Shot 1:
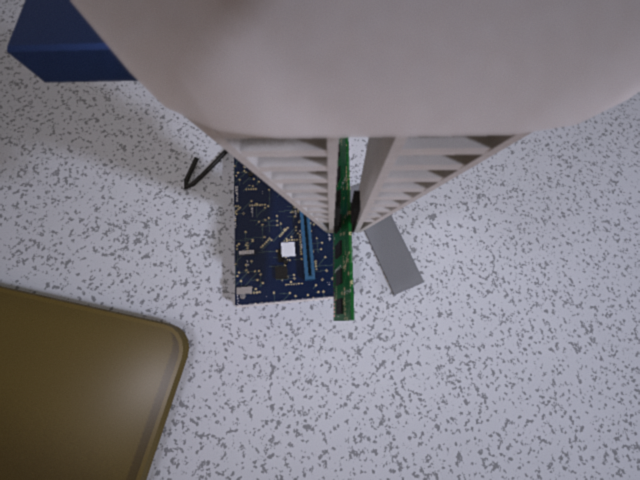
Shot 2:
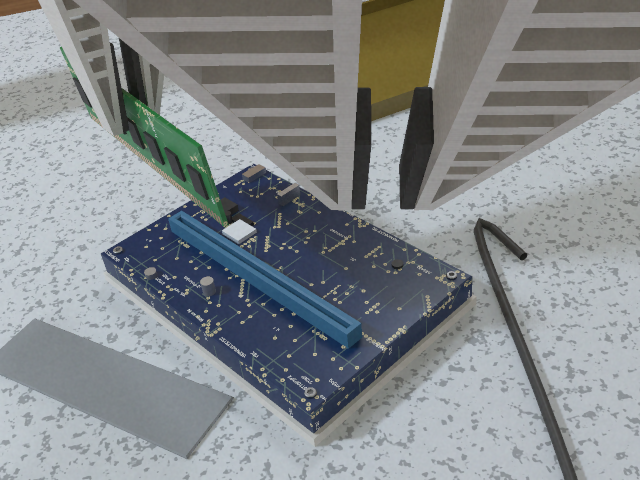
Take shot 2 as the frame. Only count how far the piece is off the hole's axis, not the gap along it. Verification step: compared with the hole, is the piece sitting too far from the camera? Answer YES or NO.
YES

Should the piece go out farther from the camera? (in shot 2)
No

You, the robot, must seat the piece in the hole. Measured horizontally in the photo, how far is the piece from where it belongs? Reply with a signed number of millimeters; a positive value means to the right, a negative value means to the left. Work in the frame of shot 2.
-28.3 mm

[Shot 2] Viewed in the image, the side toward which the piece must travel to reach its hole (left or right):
Right

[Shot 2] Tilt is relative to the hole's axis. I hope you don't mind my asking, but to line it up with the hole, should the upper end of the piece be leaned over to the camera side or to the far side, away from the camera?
Far side

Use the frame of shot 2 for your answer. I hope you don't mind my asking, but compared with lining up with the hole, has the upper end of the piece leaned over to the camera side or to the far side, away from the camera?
Camera side

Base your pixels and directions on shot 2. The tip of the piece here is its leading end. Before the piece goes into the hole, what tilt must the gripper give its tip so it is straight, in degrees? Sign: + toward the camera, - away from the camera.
+4°

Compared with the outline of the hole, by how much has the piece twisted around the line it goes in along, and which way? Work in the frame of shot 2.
Clockwise, 6°.

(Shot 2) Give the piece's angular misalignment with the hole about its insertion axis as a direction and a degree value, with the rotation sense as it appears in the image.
clockwise 6 deg

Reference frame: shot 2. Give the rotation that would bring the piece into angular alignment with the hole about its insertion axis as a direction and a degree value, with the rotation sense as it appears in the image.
anticlockwise 6 deg

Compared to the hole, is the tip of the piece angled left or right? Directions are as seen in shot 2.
Right.
